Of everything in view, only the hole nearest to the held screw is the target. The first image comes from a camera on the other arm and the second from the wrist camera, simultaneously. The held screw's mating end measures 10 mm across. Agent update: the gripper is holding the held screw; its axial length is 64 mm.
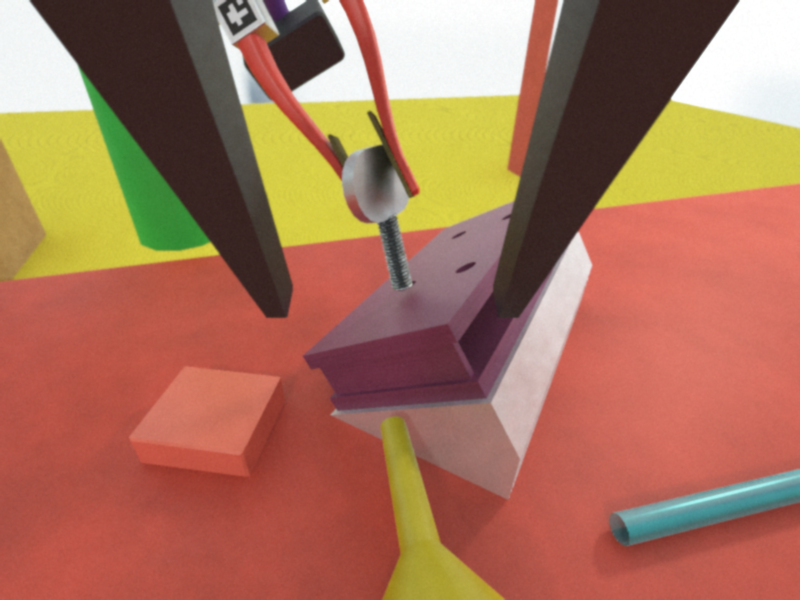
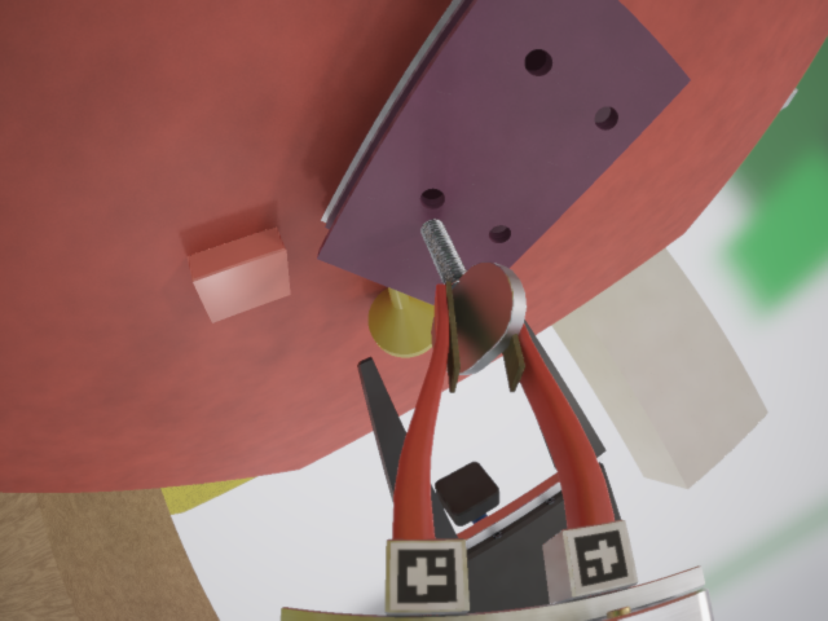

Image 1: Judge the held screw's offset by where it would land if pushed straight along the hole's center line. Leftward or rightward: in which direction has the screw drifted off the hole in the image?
Leftward
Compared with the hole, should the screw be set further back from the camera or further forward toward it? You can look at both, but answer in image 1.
Further back
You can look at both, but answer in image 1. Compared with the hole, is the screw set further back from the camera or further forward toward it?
Further forward
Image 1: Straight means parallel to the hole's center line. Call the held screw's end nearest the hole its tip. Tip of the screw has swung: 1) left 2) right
1
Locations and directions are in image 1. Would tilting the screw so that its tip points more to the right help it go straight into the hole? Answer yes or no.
yes
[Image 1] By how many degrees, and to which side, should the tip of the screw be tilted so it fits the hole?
15° to the right
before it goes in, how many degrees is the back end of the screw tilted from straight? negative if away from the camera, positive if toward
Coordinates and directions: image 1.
+7°
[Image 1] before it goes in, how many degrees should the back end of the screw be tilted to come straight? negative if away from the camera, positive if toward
-7°
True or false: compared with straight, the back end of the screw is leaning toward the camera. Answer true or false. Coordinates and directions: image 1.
true
